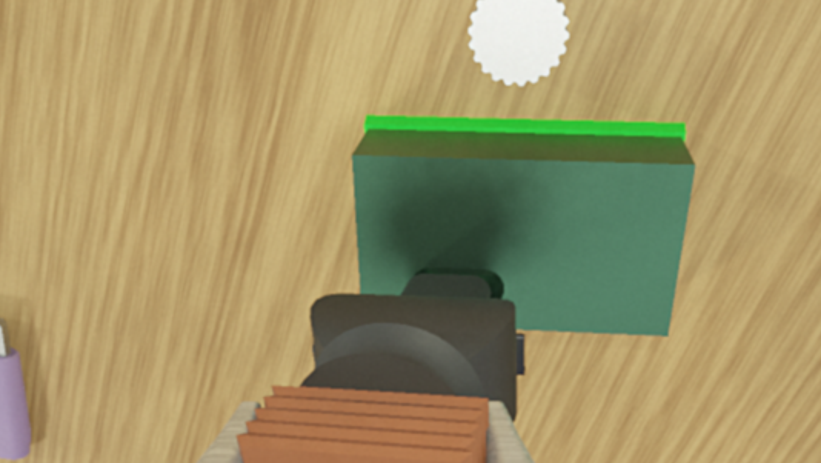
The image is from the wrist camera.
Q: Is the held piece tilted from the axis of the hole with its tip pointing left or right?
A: right

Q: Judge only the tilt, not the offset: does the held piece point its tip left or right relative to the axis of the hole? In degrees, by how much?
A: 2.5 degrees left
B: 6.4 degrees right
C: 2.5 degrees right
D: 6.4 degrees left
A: B

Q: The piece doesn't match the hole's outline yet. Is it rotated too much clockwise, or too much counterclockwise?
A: It's rotated too much counterclockwise.

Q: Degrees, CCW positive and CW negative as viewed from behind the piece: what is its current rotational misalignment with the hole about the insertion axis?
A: 3.4°

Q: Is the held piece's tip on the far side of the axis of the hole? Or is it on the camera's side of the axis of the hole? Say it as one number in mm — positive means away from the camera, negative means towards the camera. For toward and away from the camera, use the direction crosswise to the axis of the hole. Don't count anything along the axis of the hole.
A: -0.8

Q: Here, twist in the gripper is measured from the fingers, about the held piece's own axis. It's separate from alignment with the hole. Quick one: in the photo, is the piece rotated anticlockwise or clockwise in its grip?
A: It's rotated anticlockwise in its grip.

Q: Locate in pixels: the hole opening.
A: x=457, y=287

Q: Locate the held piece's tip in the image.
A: x=448, y=289

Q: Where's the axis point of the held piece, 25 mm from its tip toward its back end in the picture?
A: x=421, y=347

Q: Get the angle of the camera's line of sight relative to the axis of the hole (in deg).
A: 26.3

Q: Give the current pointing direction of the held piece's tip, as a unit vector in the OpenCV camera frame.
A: [0.20, -0.52, 0.83]

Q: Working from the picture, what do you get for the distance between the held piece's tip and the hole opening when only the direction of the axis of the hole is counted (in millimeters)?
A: 3.2

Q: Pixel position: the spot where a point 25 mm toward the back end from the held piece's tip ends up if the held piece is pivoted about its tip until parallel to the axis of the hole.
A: x=436, y=349

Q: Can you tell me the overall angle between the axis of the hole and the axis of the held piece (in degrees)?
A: 6.4
